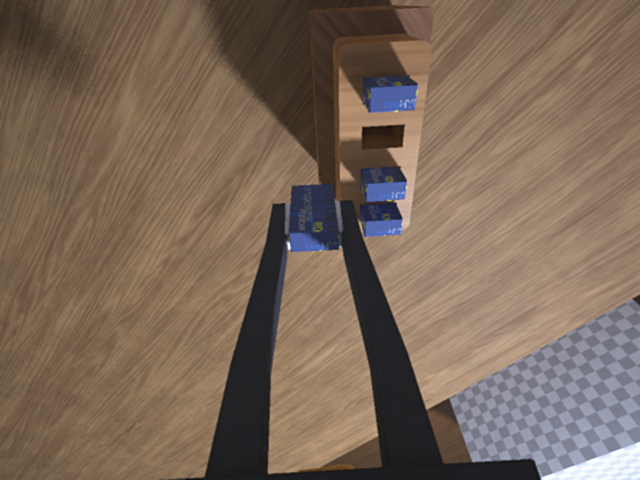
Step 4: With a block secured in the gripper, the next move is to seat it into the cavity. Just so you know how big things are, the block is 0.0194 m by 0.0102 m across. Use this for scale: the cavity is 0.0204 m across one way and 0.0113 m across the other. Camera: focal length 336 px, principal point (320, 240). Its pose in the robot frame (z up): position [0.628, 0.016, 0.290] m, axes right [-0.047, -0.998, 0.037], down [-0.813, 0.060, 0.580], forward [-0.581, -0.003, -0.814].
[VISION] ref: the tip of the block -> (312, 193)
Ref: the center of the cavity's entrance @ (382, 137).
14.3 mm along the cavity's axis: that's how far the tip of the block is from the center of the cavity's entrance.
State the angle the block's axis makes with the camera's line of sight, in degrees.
30

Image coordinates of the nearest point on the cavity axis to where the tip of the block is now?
(388, 147)

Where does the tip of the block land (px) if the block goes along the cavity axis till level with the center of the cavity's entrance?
(312, 180)

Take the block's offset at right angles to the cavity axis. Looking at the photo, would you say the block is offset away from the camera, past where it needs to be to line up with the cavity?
Yes

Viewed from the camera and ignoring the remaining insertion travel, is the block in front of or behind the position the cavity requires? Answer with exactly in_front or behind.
behind

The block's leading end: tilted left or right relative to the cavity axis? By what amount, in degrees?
1° right

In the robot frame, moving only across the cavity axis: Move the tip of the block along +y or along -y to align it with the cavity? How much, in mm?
35.4 mm -y

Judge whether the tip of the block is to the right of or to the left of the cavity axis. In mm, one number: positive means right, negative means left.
-39.2

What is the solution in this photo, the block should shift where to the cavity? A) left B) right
B

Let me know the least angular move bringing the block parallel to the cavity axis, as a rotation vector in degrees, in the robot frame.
[0, 2, 0]

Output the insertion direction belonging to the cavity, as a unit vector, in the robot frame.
[0.00, 0.00, -1.00]

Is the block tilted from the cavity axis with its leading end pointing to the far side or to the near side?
Near side

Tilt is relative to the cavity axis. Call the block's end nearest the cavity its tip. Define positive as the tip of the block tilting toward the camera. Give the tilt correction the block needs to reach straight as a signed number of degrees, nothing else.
-2

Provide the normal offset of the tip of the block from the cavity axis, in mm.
40.9
